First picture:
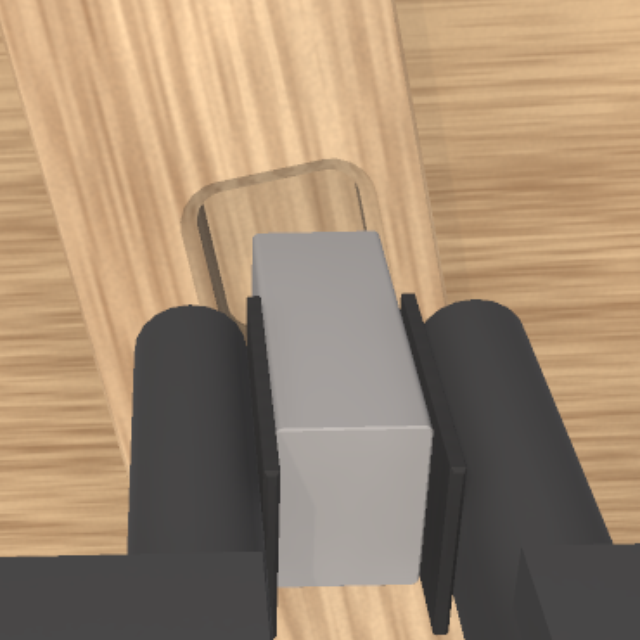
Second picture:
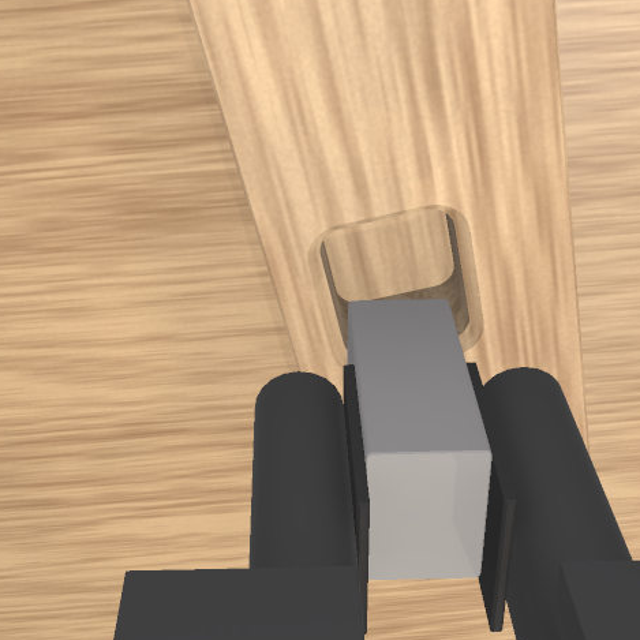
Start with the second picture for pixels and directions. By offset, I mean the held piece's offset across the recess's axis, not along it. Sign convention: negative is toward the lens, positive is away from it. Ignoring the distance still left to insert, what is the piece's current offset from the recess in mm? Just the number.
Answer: 1.7
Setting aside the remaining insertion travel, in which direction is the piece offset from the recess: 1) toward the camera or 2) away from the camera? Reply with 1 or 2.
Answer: 2
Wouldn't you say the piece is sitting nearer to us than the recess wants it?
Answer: No
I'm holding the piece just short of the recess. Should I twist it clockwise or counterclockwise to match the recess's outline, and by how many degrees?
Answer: Counterclockwise, 12.3 degrees.
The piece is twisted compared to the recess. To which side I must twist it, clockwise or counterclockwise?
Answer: Counterclockwise
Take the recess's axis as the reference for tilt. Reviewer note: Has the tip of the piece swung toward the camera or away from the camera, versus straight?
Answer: The tip has swung 8.8° away from the camera.
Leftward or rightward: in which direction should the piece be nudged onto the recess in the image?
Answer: Rightward
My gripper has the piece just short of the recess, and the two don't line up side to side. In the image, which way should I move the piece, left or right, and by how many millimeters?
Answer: Right, 2.2 mm
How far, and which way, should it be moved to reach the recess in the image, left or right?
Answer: 2.2 mm right
